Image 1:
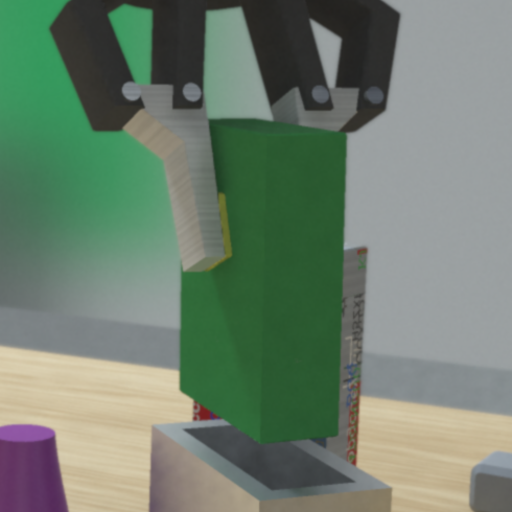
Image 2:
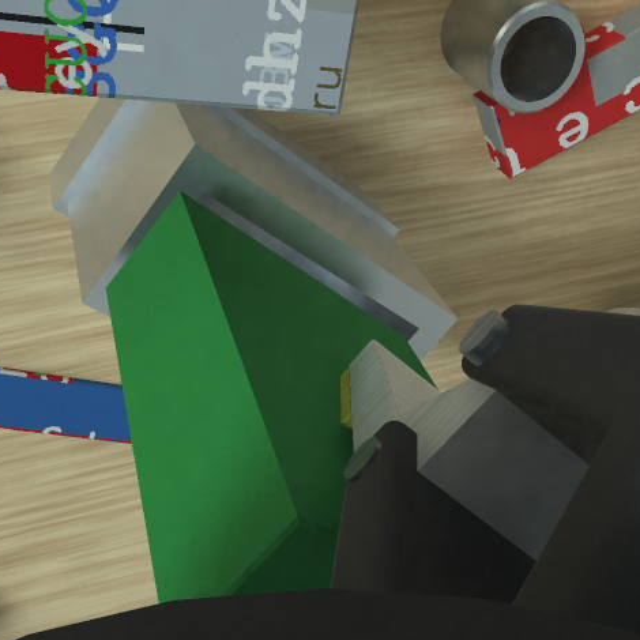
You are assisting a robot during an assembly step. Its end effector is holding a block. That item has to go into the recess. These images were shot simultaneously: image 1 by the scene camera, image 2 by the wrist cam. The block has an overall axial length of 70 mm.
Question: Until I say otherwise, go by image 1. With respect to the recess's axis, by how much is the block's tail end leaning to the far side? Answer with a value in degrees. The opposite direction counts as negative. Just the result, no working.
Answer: 0
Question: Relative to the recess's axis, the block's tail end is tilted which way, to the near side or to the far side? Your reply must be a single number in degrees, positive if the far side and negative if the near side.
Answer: 0
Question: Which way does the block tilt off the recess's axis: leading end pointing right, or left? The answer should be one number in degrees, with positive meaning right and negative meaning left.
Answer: +1
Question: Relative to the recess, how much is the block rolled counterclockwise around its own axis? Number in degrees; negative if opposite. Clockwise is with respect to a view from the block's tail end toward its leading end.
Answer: -1
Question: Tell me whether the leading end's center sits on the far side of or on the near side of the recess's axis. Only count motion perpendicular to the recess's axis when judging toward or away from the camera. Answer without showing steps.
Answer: far side
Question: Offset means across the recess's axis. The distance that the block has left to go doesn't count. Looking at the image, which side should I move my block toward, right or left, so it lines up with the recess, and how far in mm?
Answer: Right, 2.8 mm
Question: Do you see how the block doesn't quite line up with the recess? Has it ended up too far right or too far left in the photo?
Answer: It's ended up too far left.
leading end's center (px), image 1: (254, 413)
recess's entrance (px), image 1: (264, 454)
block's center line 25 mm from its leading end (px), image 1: (256, 312)
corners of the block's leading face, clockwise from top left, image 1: (181, 392), (248, 386), (335, 436), (261, 444)
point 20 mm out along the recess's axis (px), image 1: (267, 372)
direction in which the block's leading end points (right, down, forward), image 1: [-0.01, 0.99, 0.15]
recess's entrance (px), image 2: (286, 311)
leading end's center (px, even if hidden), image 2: (266, 313)
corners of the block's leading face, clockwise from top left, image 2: (180, 193), (400, 336), (334, 407), (109, 285)
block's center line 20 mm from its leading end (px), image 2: (296, 381)
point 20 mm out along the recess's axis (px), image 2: (317, 373)
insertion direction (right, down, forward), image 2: [-0.30, -0.57, 0.76]
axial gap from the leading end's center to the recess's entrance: 8.0 mm
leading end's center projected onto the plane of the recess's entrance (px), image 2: (255, 290)
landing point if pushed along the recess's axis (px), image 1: (253, 445)
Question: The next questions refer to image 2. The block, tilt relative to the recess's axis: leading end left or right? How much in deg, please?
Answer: right, 1 deg
